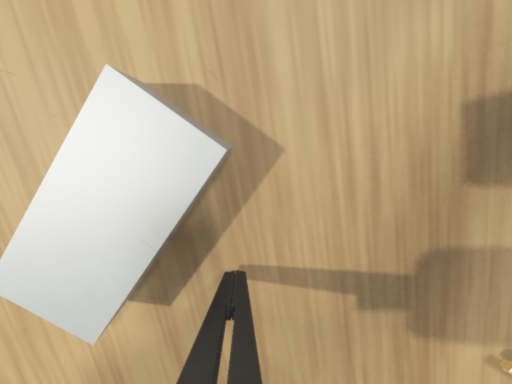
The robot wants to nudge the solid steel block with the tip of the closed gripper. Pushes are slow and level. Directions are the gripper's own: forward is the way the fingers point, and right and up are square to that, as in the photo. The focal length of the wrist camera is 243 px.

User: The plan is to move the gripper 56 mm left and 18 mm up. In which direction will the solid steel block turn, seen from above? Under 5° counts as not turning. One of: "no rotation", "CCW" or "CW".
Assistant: CW

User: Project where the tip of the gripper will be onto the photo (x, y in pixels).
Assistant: (122, 244)

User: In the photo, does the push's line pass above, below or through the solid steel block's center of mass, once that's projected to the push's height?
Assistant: Below it

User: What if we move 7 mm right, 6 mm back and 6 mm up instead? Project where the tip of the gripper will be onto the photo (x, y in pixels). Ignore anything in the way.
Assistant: (249, 273)
